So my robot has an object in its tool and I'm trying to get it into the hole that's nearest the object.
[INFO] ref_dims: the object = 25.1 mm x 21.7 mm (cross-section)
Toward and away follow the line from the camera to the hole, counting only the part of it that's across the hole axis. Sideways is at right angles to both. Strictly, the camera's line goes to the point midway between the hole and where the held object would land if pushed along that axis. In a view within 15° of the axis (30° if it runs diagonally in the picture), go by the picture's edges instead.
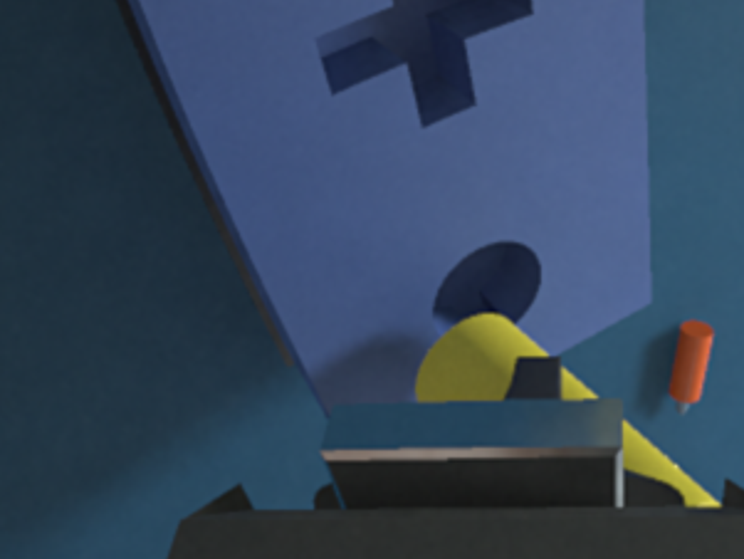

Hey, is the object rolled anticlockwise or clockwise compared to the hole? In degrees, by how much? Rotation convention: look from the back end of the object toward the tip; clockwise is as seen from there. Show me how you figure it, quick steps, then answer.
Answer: Across its tip, its midline runs from [418, 390] to [510, 341]
Matched to the hole, that would run from [419, 395] to [509, 335]
So it's rolled about 8° clockwise
So: 8° clockwise

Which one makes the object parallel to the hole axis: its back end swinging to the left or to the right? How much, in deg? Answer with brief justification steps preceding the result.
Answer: Tip at [465, 365]
10 mm back along its center line: [498, 396]
If it were straight, that would be at [493, 400]
The difference has a component of 5.8 px to the right
At about 5.95 px/mm, that's 5.8 / 5.95 = 1.0 mm
Its back end leans asin(1.0 / 10) = 6° that way, so its tip points to the left
So: 6° left

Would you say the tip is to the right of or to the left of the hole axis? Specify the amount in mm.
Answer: 11.2 mm left

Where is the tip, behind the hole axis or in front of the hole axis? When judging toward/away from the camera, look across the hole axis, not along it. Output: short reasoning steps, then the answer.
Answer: Tip at [465, 365], hole at [488, 295]
Gap along the axis ≈ 8.1 mm
Pushed straight in, it lands at [444, 338]
Its miss has a component of 4.2 px away from the viewer
Scale that way ≈ 3.72 px/mm
Offset = 4.2 / 3.72 = 1.1 mm
So: Behind

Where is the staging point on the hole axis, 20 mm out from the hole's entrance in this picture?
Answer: [548, 360]
